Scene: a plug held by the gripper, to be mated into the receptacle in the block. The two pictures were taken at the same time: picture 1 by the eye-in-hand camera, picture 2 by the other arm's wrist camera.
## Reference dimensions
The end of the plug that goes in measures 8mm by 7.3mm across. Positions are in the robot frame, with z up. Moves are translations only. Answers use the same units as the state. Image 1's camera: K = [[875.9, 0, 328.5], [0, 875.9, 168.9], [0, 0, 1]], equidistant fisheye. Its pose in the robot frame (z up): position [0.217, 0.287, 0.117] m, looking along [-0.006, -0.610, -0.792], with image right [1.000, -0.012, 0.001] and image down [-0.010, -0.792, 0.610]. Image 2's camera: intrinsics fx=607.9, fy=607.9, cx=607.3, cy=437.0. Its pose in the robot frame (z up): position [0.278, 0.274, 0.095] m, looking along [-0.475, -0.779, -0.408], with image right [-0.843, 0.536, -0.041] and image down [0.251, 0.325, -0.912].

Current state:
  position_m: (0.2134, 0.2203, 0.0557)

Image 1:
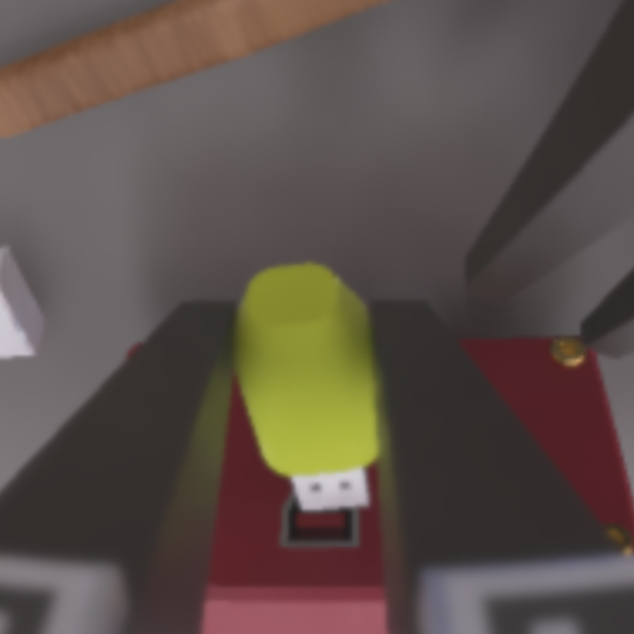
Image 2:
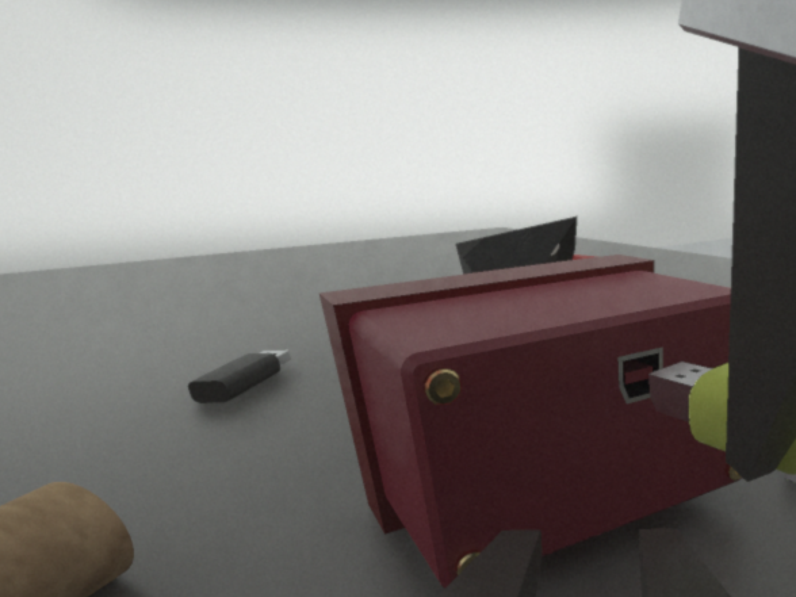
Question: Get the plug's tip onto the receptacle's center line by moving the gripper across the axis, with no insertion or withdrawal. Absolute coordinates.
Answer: (0.2115, 0.2203, 0.0546)
